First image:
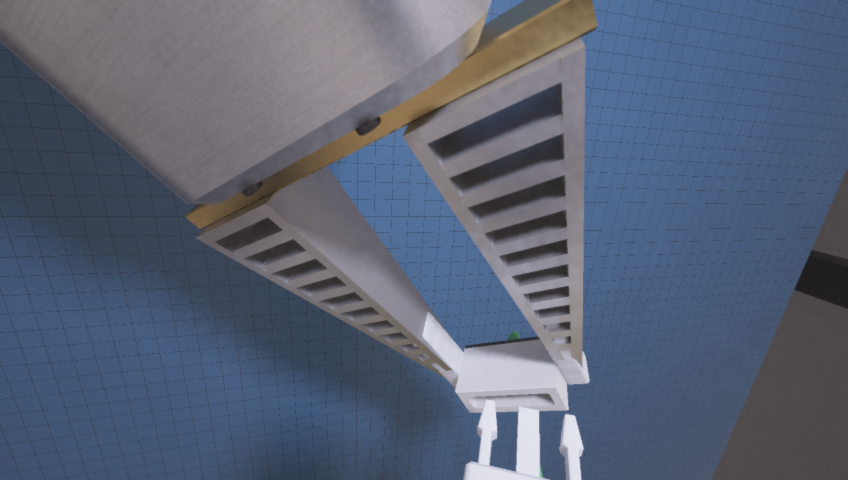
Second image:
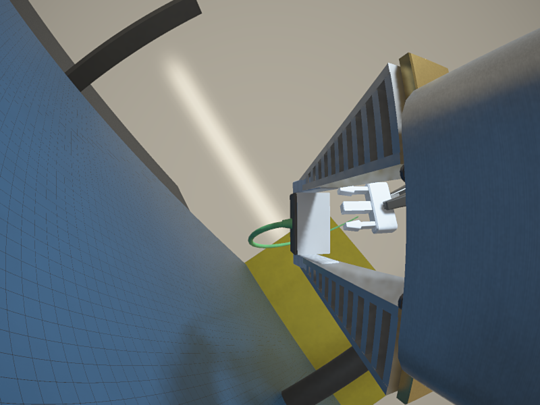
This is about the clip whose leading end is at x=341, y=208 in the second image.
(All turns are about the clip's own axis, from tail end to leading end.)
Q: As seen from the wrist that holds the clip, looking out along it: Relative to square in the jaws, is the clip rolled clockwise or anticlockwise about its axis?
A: clockwise
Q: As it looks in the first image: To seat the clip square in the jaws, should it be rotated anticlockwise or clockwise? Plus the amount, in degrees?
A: 27° anticlockwise
